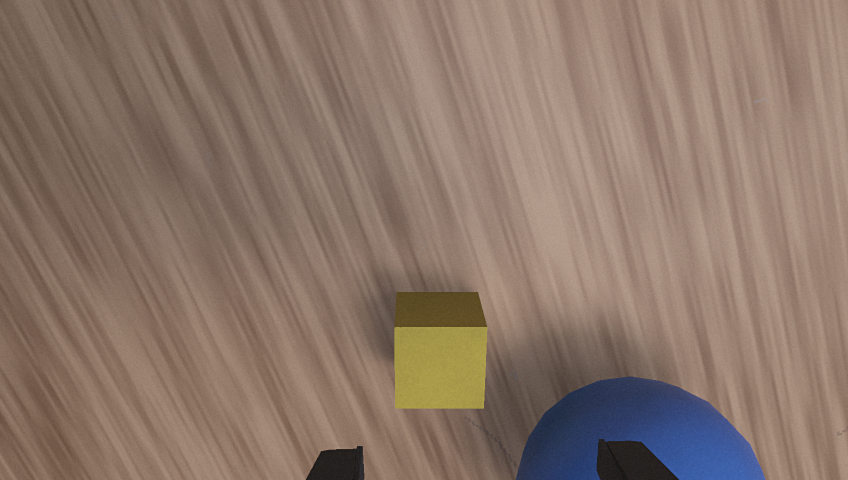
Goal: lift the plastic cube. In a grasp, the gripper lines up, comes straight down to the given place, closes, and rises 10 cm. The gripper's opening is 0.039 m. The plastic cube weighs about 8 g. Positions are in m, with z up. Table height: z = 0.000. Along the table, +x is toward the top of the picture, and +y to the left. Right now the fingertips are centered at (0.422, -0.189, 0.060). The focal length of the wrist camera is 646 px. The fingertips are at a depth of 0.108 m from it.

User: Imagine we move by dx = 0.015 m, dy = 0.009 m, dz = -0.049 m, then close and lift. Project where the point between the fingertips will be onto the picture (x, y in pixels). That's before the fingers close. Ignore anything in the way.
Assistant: (423, 270)

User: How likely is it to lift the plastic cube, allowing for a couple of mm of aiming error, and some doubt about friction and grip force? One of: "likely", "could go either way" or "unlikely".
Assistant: unlikely

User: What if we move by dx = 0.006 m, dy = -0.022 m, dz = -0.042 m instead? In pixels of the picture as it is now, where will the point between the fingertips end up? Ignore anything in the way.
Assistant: (557, 317)
